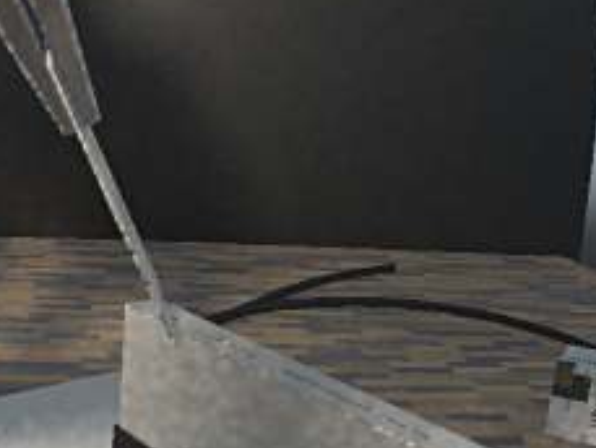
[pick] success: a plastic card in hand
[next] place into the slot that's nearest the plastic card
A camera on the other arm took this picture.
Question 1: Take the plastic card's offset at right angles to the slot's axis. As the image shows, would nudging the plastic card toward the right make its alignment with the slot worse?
No
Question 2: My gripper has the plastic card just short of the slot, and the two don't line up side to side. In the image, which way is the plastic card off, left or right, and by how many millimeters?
Left, 10.3 mm
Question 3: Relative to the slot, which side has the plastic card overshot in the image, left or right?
Left
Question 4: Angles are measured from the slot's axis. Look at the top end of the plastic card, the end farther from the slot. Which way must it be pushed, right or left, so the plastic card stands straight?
Right
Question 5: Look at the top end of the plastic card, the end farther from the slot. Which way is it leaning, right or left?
Left
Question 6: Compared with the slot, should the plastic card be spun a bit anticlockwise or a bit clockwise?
anticlockwise
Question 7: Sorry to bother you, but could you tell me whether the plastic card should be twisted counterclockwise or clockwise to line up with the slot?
Counterclockwise
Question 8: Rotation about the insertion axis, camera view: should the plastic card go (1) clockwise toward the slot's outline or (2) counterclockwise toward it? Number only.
2
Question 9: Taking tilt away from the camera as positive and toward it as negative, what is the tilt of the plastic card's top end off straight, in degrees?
-15°
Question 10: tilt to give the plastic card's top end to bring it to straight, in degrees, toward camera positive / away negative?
-15°
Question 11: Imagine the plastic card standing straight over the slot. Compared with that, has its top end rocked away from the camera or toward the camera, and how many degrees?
Toward the camera, 15 degrees.
